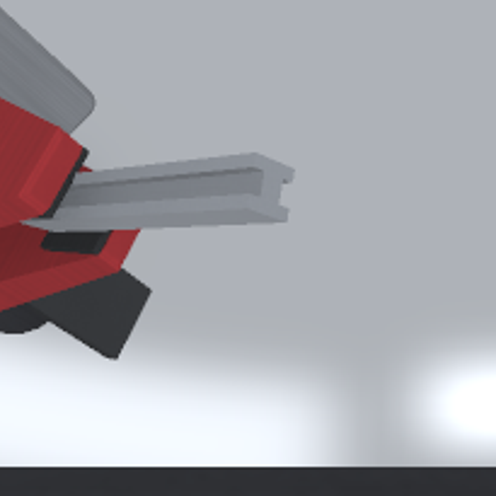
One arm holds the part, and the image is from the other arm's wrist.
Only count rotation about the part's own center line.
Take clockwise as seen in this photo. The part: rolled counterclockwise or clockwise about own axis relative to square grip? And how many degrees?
counterclockwise, 19°
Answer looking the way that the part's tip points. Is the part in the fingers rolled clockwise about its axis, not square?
yes
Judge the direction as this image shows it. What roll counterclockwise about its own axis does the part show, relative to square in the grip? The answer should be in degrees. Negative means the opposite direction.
+19
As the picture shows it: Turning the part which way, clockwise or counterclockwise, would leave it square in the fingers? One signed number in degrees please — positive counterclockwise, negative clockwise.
-19
